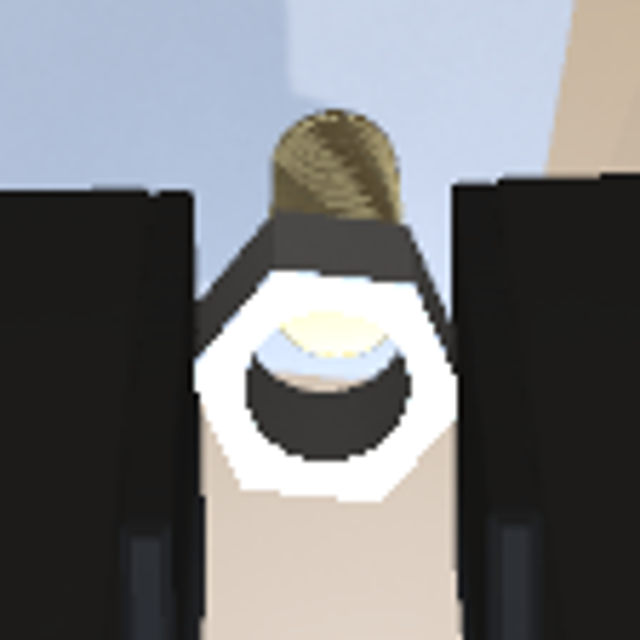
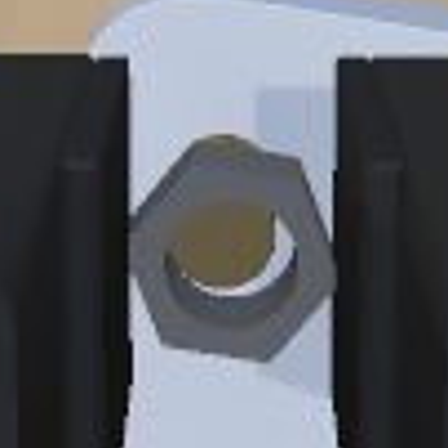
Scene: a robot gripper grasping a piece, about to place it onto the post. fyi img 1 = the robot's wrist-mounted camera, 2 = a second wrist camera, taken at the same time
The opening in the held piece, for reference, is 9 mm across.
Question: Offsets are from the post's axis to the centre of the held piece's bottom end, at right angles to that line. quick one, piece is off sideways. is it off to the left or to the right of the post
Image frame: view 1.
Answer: to the left
